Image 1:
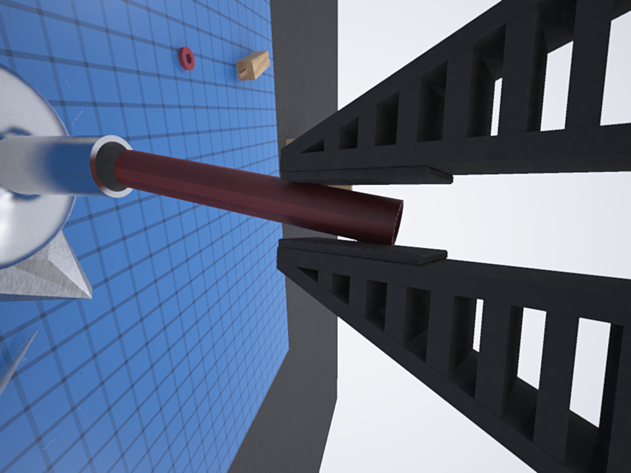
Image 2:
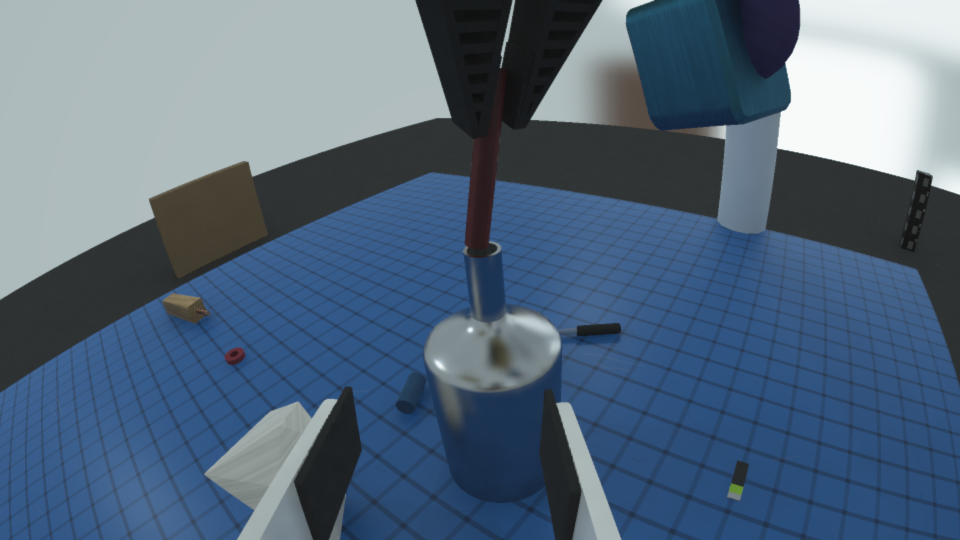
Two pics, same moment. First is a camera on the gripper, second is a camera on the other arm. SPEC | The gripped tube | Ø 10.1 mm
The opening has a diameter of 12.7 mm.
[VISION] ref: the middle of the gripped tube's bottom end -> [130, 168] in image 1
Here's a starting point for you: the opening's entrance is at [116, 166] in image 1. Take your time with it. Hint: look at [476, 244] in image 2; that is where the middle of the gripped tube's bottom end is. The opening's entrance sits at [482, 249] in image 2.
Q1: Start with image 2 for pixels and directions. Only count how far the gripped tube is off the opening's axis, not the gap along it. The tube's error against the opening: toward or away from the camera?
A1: Away

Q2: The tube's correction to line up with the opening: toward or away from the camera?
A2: Toward
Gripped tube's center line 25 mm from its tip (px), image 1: [208, 185]
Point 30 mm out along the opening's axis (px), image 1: [222, 168]
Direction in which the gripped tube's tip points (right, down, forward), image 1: [-0.92, -0.22, 0.31]
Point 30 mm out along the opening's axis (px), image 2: [474, 178]
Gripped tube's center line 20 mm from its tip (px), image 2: [481, 198]
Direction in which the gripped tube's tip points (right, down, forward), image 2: [-0.09, 0.88, 0.46]
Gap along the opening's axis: 1.1 mm
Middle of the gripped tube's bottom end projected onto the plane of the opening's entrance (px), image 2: [476, 246]
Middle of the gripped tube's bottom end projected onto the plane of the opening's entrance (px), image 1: [127, 168]

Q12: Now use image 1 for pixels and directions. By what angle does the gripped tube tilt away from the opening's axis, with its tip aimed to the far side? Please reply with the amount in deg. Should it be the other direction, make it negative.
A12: 7

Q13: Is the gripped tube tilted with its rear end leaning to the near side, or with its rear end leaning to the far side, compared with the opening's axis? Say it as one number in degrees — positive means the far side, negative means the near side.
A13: -7

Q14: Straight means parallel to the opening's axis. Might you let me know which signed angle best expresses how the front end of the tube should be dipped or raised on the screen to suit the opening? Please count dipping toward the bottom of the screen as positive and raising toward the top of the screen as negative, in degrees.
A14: +8°
